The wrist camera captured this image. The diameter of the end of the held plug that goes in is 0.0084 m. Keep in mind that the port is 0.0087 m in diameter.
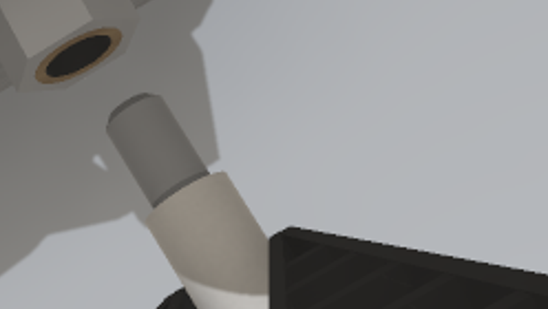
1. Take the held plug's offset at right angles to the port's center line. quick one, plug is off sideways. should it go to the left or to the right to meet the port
to the left
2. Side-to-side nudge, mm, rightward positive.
-2.4 mm
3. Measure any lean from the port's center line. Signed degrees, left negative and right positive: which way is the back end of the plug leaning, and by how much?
+3°
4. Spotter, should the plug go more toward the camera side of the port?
Yes
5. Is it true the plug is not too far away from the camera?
No
